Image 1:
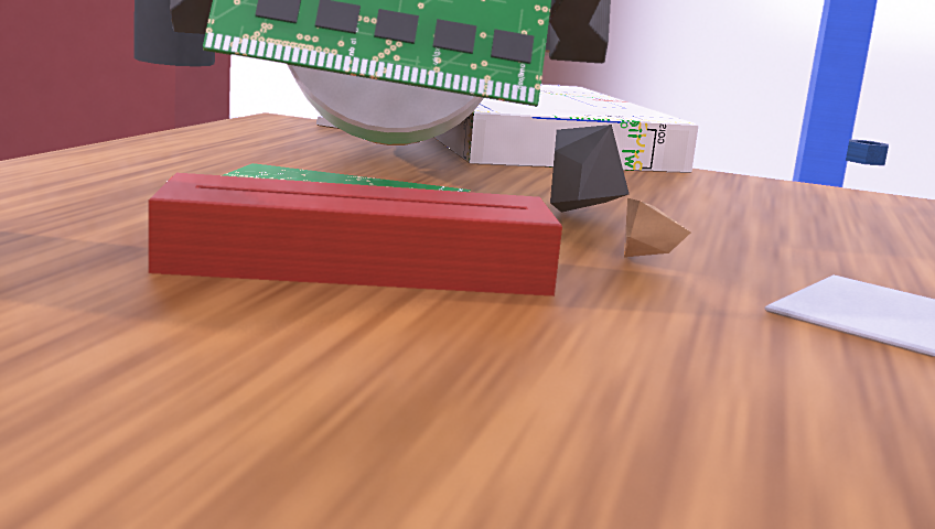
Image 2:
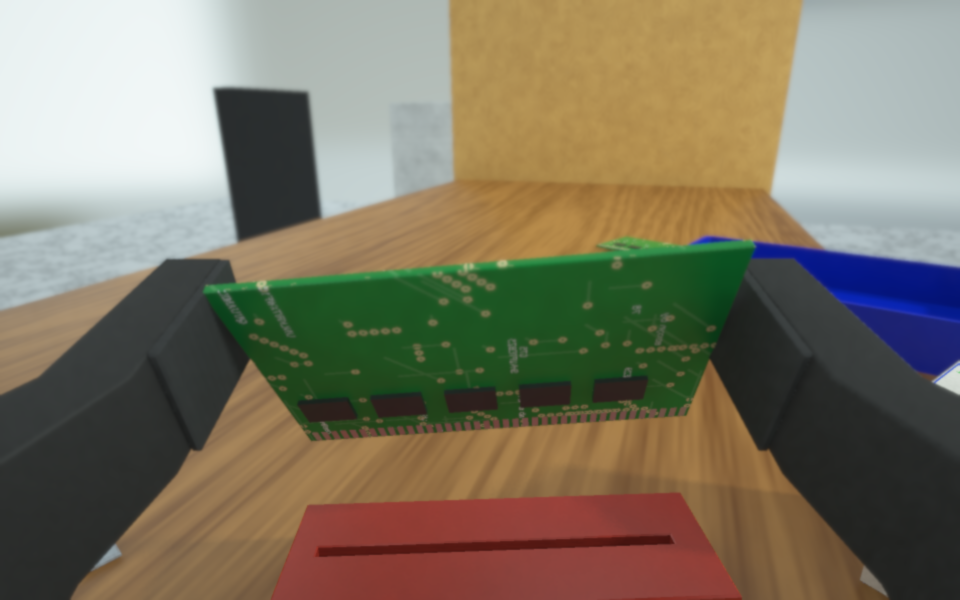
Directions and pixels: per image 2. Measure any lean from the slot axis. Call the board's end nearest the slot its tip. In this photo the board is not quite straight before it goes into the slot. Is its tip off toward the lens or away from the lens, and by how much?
Away from the lens, 31°
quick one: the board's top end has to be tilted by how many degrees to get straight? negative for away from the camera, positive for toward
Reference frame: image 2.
-31°
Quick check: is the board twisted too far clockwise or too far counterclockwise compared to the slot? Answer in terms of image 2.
clockwise
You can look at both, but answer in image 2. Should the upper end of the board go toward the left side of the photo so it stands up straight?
No
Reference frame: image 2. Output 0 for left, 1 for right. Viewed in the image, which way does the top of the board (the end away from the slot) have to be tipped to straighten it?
1
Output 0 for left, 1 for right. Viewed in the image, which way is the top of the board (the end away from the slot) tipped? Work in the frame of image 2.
0
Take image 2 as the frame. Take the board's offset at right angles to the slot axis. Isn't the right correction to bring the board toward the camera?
Yes
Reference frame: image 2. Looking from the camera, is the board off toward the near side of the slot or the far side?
Far side
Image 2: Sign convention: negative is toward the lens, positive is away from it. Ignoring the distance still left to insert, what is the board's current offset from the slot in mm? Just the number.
2.5
